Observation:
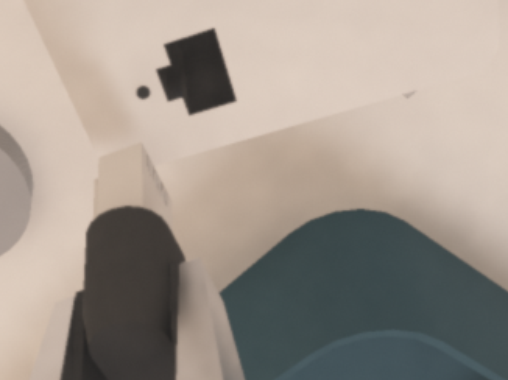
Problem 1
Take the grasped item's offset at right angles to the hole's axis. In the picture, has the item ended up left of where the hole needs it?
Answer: Yes
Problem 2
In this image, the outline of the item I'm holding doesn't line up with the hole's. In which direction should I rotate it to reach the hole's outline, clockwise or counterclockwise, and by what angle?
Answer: Clockwise, 3.8°.
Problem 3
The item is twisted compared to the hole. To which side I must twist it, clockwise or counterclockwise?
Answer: Clockwise
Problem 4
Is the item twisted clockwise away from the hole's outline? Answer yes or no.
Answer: No
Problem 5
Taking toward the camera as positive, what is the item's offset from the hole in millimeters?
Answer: -11.3 mm
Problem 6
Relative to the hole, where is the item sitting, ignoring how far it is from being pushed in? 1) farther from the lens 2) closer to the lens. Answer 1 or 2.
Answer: 1
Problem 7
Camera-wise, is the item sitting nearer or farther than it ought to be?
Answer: farther
